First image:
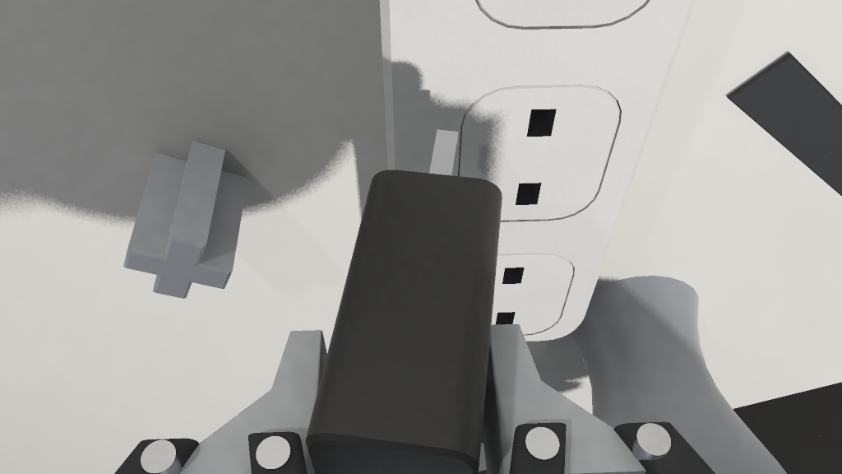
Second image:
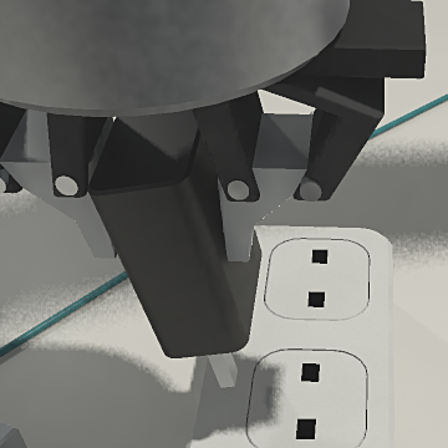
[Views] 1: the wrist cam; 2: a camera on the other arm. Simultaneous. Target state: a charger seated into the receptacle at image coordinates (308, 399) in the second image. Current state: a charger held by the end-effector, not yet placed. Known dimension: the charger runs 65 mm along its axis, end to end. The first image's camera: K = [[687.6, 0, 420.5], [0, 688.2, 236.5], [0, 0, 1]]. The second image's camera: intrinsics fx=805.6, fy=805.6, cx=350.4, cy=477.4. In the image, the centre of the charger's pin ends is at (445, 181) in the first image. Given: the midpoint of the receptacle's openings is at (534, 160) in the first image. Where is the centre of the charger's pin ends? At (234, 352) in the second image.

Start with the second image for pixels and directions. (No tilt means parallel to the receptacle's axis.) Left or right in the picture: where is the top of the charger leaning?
Left
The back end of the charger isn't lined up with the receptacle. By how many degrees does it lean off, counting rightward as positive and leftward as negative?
-10°
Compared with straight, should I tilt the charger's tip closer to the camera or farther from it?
Farther from the camera.
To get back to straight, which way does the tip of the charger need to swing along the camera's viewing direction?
Away from the camera
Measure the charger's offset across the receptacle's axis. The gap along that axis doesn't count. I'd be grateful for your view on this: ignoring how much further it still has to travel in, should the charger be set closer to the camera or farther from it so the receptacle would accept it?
closer
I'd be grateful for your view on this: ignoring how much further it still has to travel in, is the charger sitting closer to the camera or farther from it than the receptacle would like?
farther
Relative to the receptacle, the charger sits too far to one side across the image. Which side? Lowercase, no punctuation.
left
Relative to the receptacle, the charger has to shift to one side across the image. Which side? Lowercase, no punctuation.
right
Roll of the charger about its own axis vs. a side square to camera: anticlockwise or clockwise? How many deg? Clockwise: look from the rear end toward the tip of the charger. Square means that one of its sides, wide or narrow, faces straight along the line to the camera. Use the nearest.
Clockwise, 20°
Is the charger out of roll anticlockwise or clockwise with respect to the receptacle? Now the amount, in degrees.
0°
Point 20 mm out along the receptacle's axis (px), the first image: (548, 230)
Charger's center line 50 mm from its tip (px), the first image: (409, 408)
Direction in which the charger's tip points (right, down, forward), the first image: [0.14, -0.77, 0.62]
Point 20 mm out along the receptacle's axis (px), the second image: (306, 348)
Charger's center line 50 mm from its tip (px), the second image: (175, 193)
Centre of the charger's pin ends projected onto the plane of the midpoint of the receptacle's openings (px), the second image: (238, 381)
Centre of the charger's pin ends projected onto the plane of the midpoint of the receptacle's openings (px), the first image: (442, 141)
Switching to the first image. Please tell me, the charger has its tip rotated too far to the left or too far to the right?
Too far to the right.
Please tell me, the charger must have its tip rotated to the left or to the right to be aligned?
To the left.
